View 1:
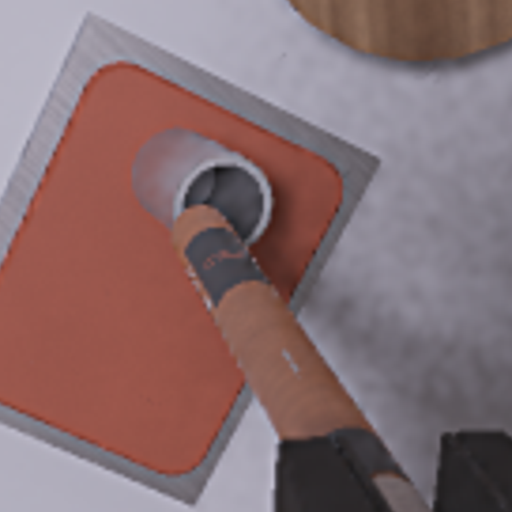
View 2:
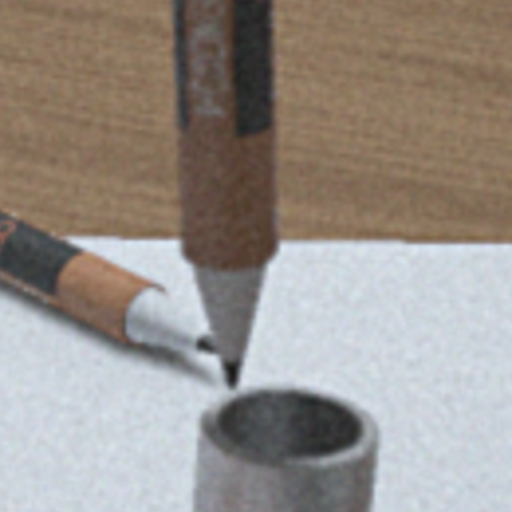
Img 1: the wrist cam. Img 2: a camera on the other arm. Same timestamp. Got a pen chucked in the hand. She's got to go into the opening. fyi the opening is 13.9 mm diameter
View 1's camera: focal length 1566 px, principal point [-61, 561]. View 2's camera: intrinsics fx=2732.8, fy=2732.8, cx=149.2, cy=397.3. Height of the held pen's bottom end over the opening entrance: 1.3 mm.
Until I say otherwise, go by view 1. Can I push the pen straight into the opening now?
No. Tilt the pen's back end 3.0° to the right and 4.9° toward the top of the picture, pivoting on its leading end. Move the pen 7 mm to the right. Then slide it straight in.
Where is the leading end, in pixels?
[184, 211]
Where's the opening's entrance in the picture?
[223, 206]
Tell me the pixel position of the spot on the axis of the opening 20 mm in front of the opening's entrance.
[253, 227]
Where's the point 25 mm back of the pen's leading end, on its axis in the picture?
[210, 252]
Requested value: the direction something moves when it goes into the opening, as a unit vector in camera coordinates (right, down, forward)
[-0.07, -0.37, 0.93]
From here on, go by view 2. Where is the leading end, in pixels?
[232, 388]
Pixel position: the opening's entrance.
[290, 423]
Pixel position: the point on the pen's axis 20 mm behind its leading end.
[228, 195]
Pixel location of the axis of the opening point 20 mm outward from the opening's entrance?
[308, 227]
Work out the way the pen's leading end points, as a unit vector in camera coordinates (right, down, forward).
[0.03, 0.87, 0.48]
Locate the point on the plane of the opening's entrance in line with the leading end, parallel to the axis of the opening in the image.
[231, 400]
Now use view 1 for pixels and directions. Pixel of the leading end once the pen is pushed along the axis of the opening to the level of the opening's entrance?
[183, 209]
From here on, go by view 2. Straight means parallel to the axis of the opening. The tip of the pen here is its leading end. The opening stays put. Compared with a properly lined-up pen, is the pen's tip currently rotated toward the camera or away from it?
The tip is rotated 2.2° away from the camera.
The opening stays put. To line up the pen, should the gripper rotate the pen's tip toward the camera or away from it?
Rotate the tip 2.2° toward the camera.
